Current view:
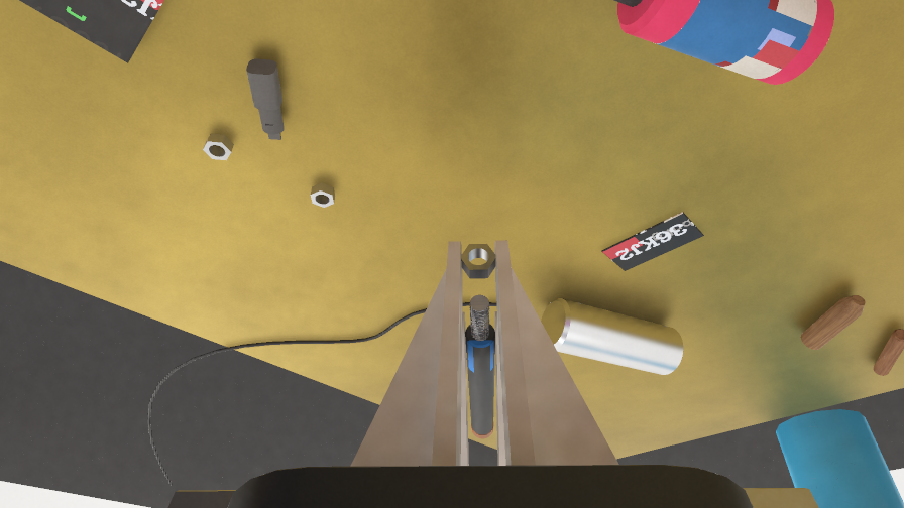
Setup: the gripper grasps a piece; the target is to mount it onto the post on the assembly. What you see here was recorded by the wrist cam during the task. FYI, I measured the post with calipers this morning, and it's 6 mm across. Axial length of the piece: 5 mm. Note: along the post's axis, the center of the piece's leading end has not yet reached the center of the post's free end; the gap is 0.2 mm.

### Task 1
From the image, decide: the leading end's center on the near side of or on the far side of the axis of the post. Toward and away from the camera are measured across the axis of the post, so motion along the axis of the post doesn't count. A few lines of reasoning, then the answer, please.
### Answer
Leading end at [478, 266], post at [479, 302]
Gap along the axis ≈ 0.2 mm
Pushed straight on, it lands at [478, 266]
Its miss has a component of 36.5 px to the far side
Scale that way ≈ 2.78 px/mm
Offset = 36.5 / 2.78 = 13.1 mm
So: Far side
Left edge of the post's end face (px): [469, 303]
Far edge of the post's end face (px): [479, 294]
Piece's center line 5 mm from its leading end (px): [478, 256]
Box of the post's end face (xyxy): [469, 294, 489, 311]
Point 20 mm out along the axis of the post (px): [478, 264]
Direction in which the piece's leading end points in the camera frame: [0.06, 0.58, 0.81]
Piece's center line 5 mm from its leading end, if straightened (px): [478, 256]
